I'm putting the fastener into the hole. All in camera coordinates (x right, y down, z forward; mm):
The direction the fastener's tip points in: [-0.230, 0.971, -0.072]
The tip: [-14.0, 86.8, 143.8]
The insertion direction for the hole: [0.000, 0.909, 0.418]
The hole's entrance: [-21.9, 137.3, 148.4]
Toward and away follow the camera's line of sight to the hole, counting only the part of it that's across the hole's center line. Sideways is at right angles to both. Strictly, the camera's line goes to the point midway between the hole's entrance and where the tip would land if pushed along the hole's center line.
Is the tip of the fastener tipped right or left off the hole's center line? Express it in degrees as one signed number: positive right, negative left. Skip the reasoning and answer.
-19

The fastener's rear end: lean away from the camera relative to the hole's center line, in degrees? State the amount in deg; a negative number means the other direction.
26

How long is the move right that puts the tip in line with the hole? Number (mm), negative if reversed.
-11.2

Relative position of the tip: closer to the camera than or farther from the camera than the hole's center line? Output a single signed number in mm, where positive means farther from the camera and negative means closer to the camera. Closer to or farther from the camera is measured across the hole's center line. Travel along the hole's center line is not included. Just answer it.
14.9
